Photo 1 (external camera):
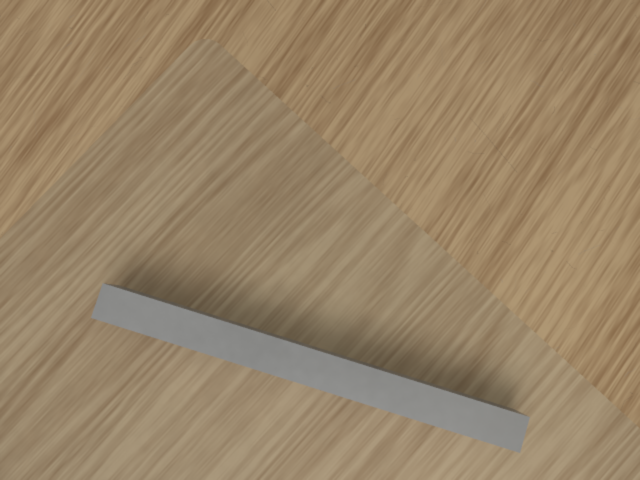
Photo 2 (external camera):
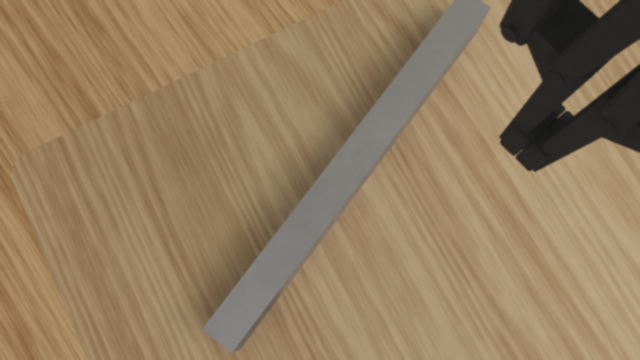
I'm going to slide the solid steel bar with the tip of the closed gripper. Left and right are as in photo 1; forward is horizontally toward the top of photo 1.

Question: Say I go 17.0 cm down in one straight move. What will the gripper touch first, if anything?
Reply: The table
